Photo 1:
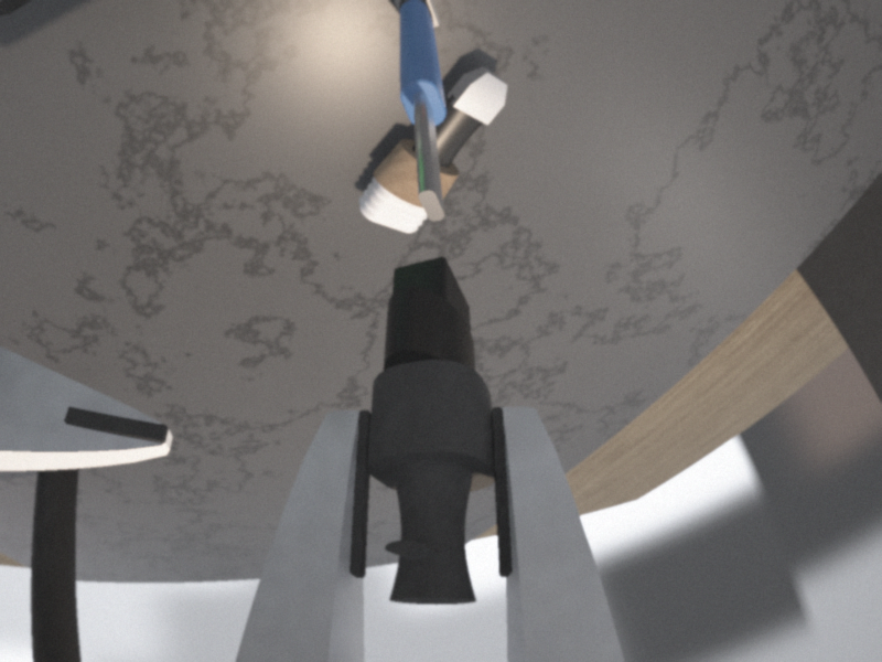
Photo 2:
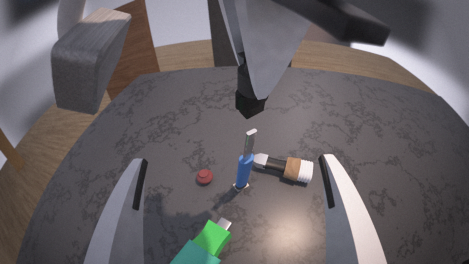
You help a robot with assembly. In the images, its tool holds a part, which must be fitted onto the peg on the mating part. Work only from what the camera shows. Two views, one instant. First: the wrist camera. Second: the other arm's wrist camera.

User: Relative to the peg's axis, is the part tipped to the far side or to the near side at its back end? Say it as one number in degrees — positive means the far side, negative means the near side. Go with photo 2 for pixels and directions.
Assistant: -5
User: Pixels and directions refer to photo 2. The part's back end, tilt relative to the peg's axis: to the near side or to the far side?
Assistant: near side
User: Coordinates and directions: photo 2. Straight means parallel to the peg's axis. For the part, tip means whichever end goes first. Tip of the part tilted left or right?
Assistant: Right
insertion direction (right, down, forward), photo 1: [-0.07, -0.85, 0.53]
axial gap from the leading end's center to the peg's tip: 28 mm
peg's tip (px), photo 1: (431, 206)
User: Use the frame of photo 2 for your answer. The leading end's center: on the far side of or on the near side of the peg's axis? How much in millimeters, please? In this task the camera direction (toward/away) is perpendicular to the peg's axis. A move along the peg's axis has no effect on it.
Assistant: 3 mm to the near side
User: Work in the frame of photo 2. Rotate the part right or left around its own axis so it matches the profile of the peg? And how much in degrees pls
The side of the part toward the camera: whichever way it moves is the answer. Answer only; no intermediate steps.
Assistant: 1° left
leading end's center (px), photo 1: (433, 288)
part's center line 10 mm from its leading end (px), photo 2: (252, 101)
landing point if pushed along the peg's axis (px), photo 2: (247, 133)
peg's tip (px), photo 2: (251, 131)
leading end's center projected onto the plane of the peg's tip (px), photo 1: (426, 193)
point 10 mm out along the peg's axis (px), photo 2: (253, 124)
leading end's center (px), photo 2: (251, 111)
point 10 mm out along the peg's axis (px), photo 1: (434, 236)
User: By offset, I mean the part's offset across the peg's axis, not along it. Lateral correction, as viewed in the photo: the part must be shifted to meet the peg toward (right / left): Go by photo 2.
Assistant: Right
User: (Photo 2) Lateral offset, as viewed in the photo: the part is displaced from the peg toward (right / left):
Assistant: Left
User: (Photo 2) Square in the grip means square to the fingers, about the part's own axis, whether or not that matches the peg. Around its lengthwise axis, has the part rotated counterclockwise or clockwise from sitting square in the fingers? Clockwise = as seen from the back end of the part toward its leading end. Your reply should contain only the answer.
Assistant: counterclockwise
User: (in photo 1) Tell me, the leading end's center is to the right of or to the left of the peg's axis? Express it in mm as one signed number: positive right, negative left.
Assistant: -1
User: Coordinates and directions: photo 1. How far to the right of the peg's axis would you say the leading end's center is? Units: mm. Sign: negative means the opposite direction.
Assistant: -1
